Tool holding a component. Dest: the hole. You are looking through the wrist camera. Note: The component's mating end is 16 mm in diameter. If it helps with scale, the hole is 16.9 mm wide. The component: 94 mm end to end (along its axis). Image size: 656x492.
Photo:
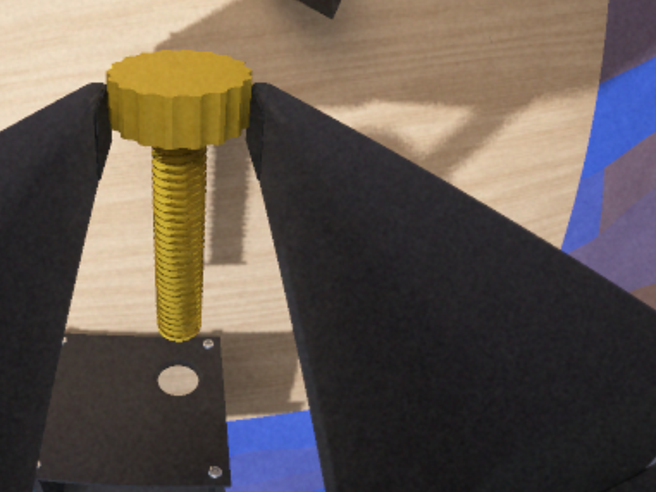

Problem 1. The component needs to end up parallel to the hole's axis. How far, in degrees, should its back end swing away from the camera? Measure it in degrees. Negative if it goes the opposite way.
0
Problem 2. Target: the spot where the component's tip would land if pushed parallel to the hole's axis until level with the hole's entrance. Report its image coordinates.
(179, 391)
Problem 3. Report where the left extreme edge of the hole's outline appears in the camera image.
(157, 378)
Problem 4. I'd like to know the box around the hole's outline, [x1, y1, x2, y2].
[157, 363, 198, 394]
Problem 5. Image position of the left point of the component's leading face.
(158, 326)
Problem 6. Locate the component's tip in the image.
(179, 326)
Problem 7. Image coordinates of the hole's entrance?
(178, 378)
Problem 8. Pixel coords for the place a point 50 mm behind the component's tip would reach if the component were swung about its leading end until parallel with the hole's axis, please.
(179, 212)
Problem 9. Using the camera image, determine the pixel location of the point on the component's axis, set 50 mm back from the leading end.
(179, 211)
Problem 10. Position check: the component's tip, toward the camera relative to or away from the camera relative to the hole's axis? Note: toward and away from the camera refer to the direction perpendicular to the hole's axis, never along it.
toward
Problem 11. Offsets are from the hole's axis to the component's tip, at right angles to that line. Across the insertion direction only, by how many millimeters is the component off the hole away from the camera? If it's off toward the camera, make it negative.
-7.2 mm
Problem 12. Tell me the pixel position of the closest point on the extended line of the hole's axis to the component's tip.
(178, 312)
